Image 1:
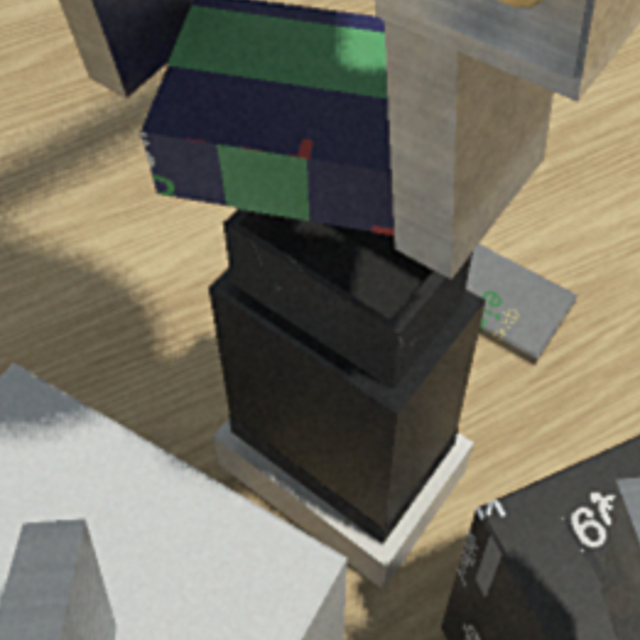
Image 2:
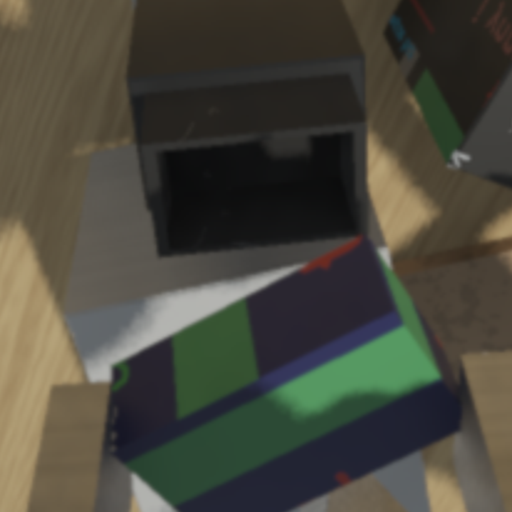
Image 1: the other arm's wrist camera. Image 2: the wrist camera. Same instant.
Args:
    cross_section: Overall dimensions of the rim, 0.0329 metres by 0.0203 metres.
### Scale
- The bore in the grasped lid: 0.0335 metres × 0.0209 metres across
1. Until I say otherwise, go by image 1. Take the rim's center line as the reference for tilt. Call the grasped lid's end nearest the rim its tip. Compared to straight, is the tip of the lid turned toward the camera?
No
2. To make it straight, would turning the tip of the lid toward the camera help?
Yes
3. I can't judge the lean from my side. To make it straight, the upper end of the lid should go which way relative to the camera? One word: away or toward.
away
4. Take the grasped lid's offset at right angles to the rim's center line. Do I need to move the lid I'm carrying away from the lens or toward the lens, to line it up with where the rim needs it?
I need to move it away from the lens.
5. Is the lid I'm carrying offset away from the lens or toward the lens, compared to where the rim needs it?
It's offset toward the lens.
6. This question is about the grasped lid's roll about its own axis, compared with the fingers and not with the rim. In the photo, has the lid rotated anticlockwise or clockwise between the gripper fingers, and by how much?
It has rotated 25° anticlockwise between the fingers.
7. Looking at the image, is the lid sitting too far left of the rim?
Yes
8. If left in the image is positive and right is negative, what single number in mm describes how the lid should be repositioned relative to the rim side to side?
-4.1 mm
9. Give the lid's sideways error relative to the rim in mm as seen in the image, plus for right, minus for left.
-4.1 mm
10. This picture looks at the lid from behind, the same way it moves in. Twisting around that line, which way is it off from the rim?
Counterclockwise.
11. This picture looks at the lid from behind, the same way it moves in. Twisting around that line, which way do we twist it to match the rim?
Clockwise.
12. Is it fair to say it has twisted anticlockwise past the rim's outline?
Yes
